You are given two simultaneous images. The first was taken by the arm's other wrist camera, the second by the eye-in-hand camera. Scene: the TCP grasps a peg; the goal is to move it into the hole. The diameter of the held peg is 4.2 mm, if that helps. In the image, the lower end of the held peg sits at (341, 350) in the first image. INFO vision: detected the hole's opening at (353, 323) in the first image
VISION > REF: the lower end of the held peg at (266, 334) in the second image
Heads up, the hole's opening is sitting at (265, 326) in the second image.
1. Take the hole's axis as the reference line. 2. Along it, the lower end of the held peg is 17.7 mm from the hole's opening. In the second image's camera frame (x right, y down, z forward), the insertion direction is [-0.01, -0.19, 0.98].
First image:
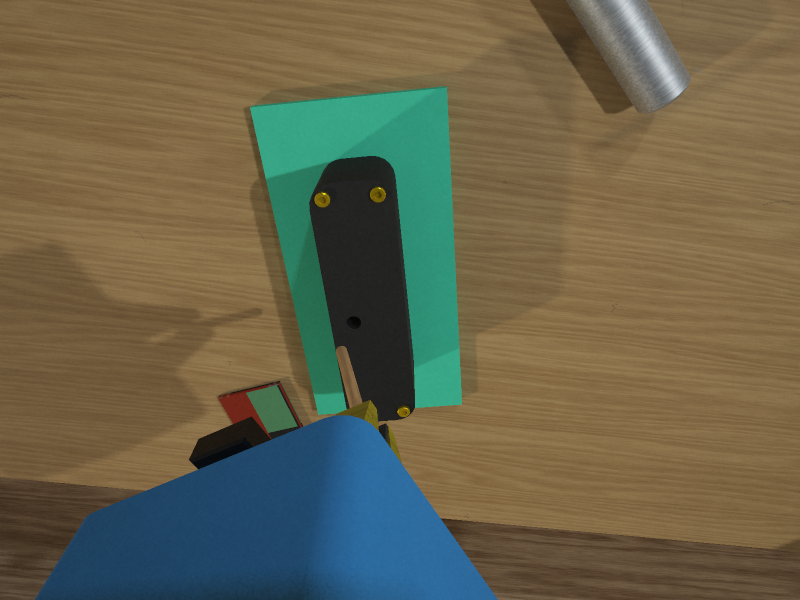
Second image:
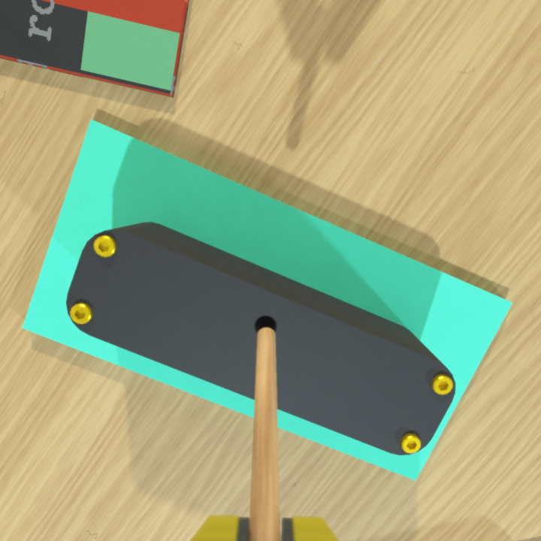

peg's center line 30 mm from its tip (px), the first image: (352, 391)
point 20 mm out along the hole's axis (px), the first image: (349, 351)
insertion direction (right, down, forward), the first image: [0.00, -0.49, 0.87]
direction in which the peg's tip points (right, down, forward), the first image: [-0.22, -0.35, 0.91]
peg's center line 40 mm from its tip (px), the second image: (265, 479)
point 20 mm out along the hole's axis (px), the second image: (264, 352)
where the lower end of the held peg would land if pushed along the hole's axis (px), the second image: (267, 313)
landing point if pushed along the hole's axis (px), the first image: (345, 325)

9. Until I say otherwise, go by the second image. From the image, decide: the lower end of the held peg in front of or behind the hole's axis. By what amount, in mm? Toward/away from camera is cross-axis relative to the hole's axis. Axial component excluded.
in front, 3.6 mm

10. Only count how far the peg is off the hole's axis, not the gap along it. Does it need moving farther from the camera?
Yes.

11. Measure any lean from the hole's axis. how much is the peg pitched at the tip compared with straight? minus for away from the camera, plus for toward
+15.1°

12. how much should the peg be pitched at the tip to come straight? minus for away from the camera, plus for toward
-15.1°

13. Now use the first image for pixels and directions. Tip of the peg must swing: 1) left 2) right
2

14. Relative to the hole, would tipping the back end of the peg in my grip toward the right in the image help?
No
